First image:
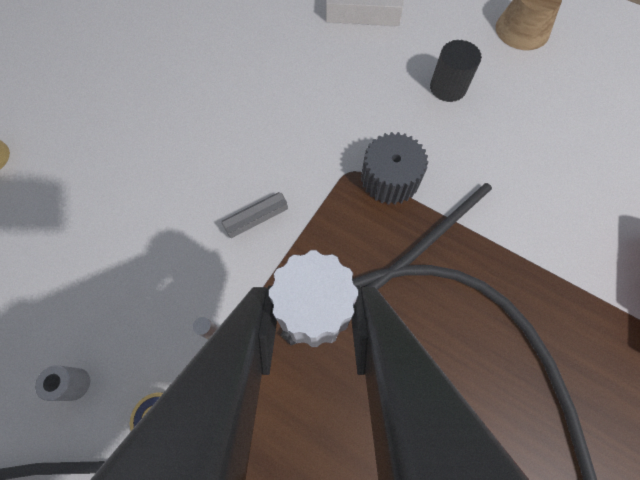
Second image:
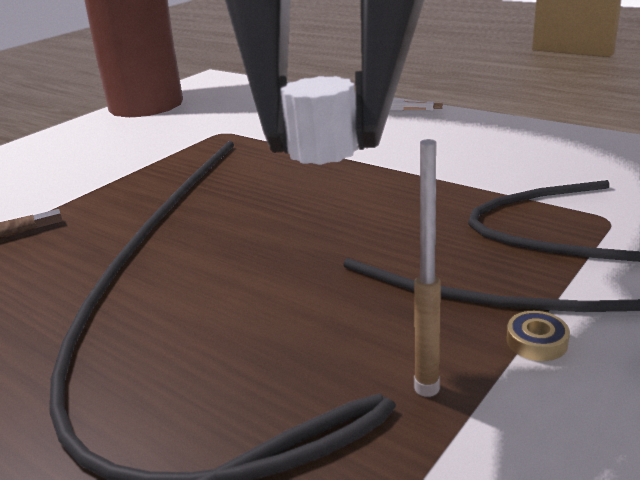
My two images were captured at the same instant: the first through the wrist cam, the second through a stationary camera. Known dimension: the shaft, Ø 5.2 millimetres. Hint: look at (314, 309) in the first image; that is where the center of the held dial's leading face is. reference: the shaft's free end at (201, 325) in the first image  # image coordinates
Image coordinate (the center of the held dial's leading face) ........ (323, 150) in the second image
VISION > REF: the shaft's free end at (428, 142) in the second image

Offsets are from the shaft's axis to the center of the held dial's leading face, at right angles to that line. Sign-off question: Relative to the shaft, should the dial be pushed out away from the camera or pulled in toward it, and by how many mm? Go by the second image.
Out away from the camera, 4 mm
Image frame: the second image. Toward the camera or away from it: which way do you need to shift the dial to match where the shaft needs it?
Away
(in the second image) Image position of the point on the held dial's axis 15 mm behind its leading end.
(319, 104)
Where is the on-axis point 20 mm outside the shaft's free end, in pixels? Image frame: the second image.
(428, 80)
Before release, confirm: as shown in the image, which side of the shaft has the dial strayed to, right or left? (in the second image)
Left
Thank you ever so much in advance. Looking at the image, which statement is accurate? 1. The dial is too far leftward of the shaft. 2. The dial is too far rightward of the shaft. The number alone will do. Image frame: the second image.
1
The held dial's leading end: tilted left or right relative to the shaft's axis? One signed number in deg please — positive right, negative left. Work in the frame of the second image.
1
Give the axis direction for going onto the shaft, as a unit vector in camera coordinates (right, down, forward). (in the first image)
[0.01, 0.36, 0.93]
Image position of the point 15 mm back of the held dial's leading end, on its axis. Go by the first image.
(313, 297)
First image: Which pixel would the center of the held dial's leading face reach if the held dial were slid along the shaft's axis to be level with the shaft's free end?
(314, 309)
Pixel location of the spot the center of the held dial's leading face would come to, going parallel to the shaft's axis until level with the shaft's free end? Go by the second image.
(323, 151)
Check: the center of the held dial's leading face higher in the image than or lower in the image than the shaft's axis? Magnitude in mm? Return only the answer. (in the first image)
5 mm higher
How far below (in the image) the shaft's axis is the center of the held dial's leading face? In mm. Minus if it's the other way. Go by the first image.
-5
